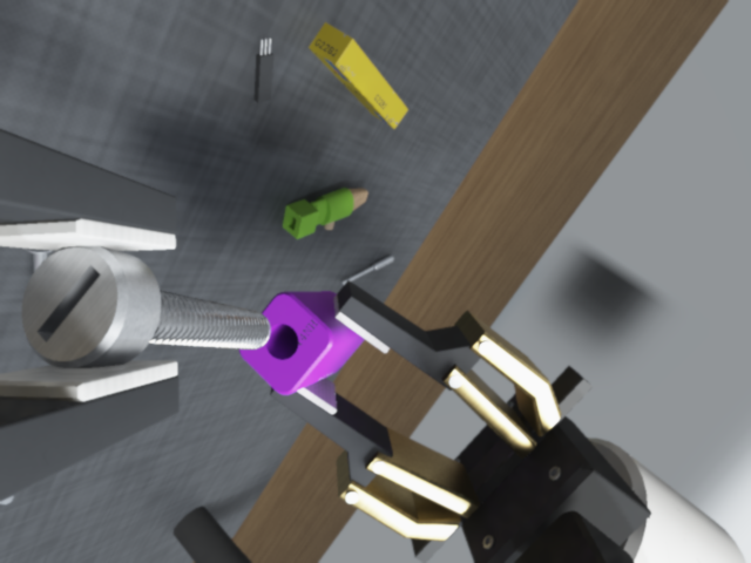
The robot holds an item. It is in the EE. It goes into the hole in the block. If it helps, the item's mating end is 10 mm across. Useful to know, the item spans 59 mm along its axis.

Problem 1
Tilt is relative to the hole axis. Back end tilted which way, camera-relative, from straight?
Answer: Toward the camera.
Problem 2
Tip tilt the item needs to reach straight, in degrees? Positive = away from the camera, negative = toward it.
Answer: -2°
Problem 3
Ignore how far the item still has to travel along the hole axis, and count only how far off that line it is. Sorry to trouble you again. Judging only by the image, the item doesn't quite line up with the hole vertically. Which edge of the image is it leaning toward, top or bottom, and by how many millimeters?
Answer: Top, 4.6 mm
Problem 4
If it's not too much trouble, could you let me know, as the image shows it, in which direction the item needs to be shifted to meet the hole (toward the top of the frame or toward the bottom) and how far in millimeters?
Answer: Toward the bottom of the frame, 4.6 mm
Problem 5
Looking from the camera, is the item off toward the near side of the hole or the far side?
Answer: Near side
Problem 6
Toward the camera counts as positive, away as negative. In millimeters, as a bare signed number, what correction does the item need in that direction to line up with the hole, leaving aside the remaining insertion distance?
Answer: -3.8
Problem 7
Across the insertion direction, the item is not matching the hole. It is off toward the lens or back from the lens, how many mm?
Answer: Toward the lens, 3.8 mm.
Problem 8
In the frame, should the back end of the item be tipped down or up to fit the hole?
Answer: down
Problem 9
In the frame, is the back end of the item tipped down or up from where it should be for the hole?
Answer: up
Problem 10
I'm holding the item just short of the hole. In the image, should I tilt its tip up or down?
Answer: Up
